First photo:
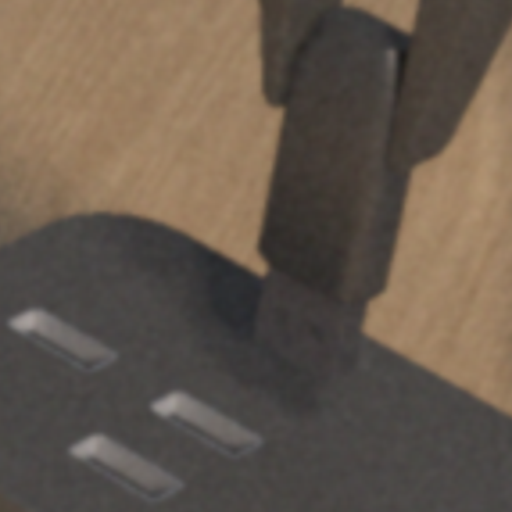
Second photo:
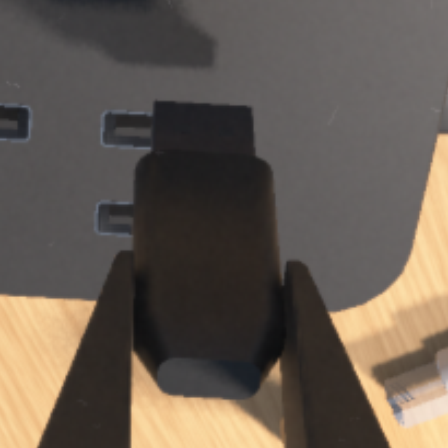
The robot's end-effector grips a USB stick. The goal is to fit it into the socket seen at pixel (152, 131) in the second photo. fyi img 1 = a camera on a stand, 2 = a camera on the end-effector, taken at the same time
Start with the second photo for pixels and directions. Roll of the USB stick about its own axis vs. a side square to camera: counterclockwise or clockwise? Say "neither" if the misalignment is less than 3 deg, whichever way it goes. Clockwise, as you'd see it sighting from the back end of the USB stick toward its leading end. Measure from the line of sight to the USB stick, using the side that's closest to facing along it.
Clockwise
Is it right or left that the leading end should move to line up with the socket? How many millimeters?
Left, 6 mm
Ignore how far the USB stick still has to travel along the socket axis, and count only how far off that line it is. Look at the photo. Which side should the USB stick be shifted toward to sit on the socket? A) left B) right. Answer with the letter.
A
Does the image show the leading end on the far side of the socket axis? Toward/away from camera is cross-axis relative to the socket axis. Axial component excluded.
No
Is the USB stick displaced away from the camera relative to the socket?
No
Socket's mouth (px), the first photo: (206, 424)
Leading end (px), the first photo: (302, 357)
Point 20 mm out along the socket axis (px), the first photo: (234, 282)
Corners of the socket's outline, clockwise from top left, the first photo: (150, 407), (178, 392), (262, 441), (234, 456)
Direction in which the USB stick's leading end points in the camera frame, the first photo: [-0.07, 0.83, 0.56]
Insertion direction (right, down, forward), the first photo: [-0.07, 0.83, 0.56]
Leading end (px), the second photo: (201, 117)
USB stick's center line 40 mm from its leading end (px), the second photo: (208, 346)
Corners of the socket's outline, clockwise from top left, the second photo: (104, 111), (203, 117), (199, 150), (102, 144)
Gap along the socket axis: 9 mm
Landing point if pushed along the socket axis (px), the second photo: (200, 75)
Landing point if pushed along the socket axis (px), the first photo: (289, 418)
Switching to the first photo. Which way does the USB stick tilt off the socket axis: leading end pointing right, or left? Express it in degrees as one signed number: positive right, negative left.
0
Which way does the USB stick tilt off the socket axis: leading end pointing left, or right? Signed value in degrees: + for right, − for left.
0
